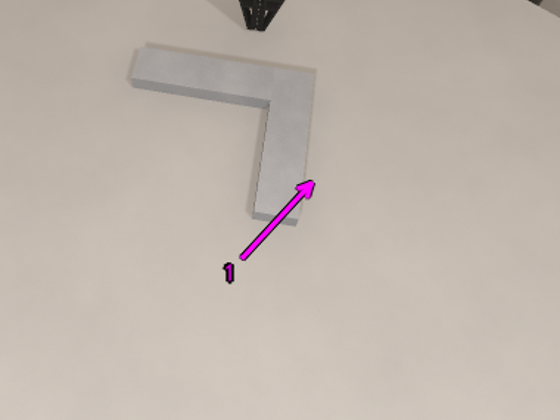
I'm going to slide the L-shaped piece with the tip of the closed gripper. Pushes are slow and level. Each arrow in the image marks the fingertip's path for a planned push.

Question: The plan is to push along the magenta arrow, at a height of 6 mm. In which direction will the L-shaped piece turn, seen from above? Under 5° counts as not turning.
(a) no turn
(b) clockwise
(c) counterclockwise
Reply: c
